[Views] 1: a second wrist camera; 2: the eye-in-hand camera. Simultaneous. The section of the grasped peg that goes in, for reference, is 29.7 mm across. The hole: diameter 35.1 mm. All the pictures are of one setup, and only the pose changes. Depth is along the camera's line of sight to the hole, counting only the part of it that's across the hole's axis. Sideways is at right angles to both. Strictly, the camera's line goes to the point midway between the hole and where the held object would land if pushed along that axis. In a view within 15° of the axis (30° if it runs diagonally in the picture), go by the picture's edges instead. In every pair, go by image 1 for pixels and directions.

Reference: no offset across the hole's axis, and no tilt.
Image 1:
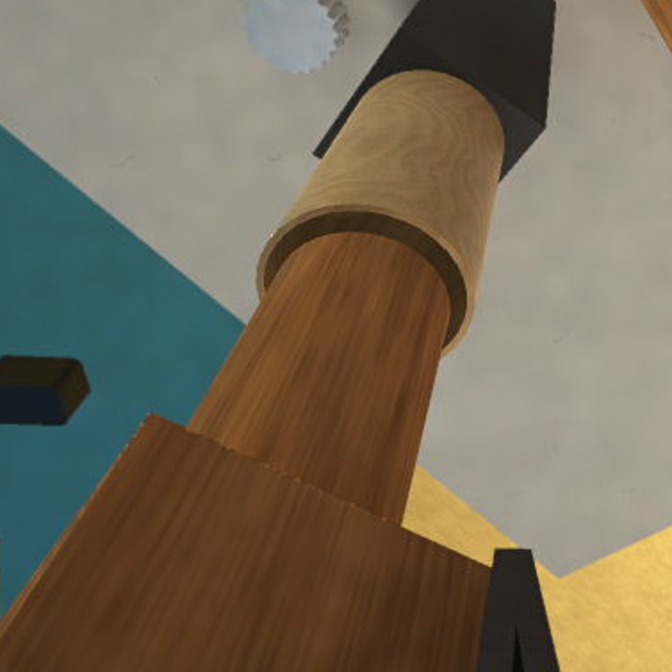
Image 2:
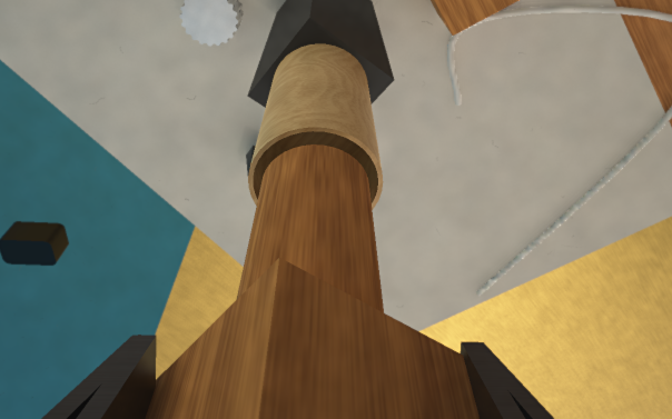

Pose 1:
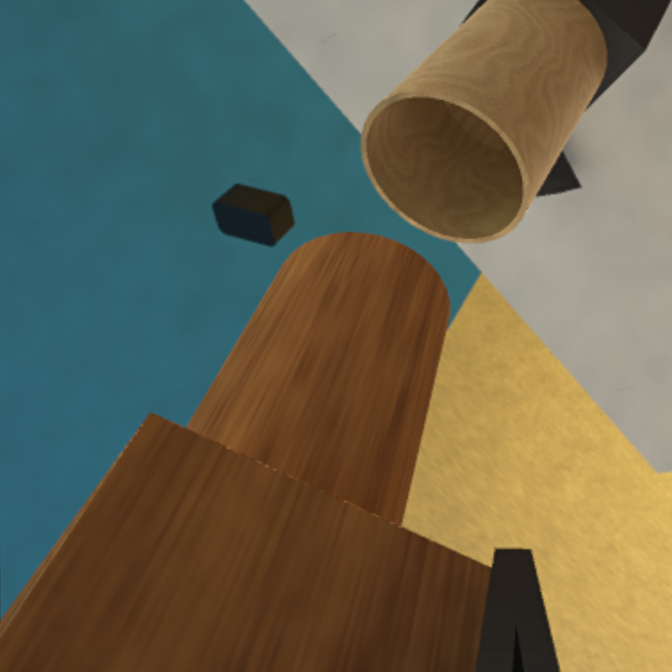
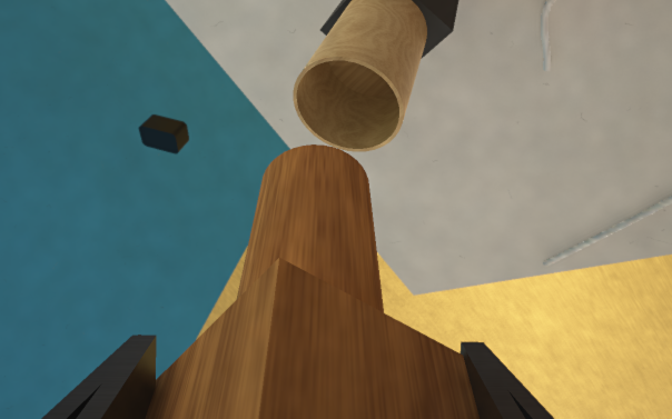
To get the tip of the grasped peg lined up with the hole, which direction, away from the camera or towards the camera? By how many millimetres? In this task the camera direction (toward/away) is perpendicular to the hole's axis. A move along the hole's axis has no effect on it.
towards, 4.2 mm

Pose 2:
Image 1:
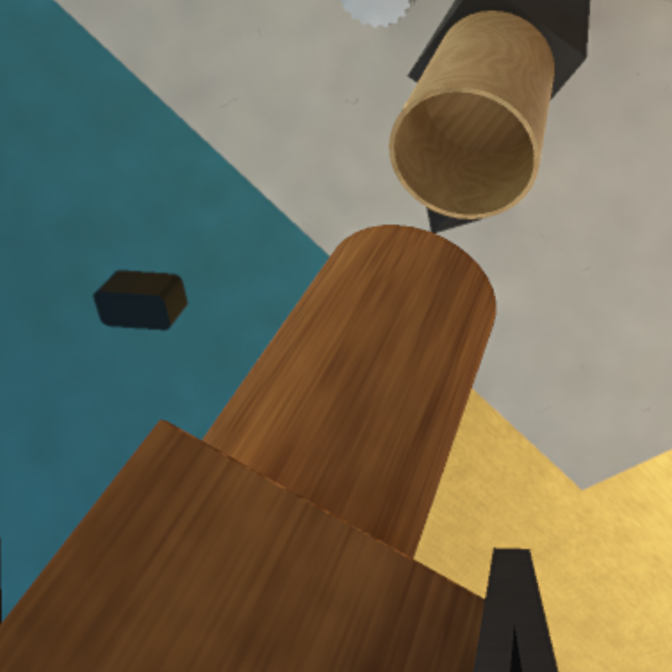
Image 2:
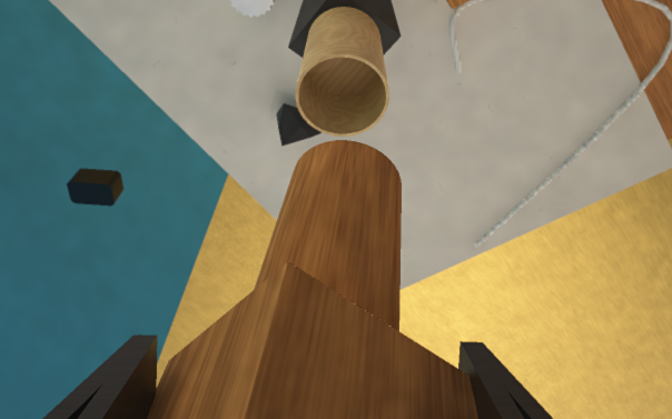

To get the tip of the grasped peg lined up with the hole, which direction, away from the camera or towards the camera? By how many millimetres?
away, 7.3 mm

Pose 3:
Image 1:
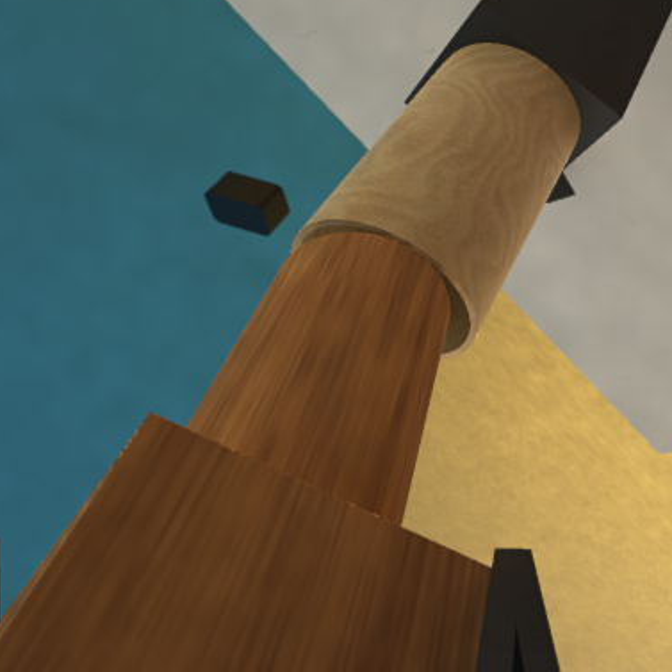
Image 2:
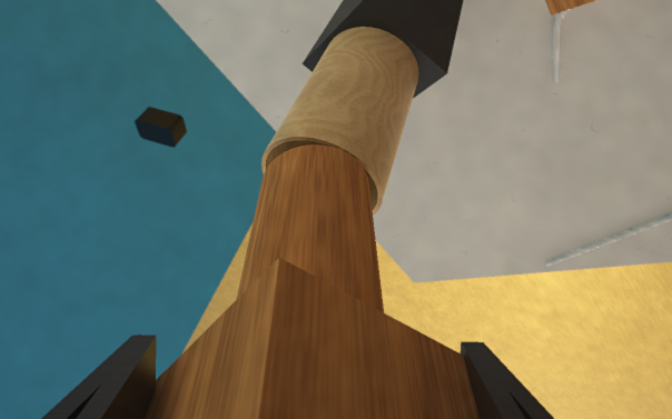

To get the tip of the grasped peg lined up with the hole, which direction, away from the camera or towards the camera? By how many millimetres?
away, 5.1 mm
